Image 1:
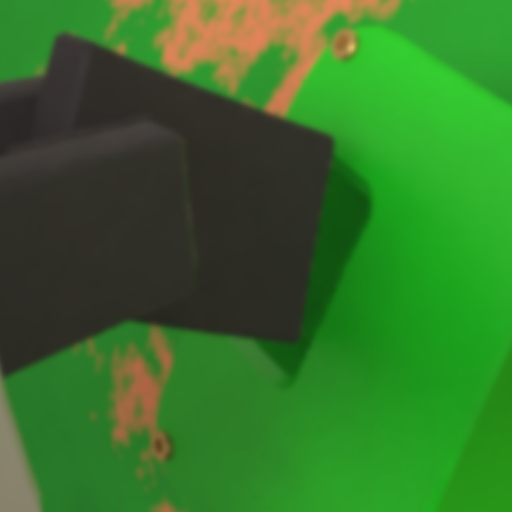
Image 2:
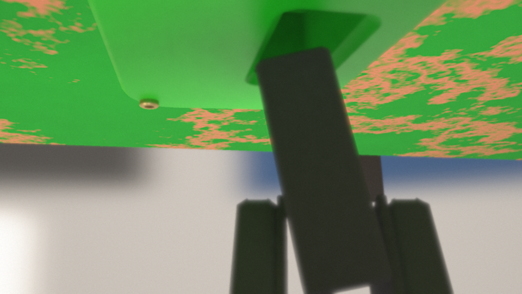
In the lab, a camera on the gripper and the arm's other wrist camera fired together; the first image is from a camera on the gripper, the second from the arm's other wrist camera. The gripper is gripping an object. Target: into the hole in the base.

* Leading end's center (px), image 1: [292, 231]
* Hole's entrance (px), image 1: [292, 264]
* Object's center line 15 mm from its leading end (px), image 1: [199, 208]
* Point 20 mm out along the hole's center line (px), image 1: [185, 231]
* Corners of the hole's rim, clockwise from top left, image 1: [308, 150], [367, 199], [283, 380], [228, 322]
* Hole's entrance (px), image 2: [302, 57]
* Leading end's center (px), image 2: [291, 85]
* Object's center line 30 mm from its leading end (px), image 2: [329, 241]
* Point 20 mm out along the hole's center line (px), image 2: [309, 164]
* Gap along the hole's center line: 3.8 mm
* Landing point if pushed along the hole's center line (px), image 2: [290, 67]
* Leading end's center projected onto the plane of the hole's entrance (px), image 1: [311, 237]
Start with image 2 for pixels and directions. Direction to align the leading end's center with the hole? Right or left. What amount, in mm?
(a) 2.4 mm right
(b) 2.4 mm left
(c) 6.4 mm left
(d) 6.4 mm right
a
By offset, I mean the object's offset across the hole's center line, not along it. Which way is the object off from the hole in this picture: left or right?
left
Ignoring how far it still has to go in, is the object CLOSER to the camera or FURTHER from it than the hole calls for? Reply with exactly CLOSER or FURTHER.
FURTHER
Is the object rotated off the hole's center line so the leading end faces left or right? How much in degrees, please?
Left, 10 degrees
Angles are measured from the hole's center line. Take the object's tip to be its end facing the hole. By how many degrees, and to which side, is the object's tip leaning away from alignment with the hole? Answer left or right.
10 degrees, left
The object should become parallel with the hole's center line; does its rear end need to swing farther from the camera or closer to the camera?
Farther
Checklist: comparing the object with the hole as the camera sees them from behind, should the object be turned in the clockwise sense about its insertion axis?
Yes
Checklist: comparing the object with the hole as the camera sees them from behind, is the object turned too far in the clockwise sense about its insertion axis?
No
